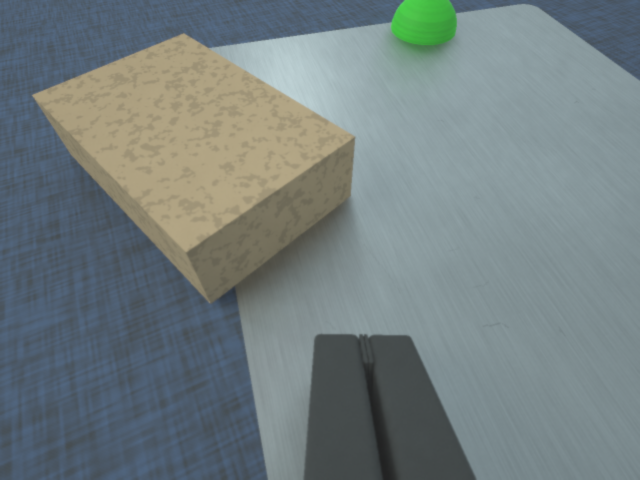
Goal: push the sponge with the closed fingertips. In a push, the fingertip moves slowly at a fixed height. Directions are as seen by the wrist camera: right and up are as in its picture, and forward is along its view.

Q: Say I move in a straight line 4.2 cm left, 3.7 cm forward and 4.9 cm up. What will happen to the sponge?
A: It slides along with almost no turn.

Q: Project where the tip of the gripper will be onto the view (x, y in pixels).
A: (238, 207)

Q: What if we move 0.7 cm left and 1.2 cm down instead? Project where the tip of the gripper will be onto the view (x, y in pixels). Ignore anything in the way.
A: (337, 417)

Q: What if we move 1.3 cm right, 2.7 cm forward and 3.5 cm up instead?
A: (391, 244)
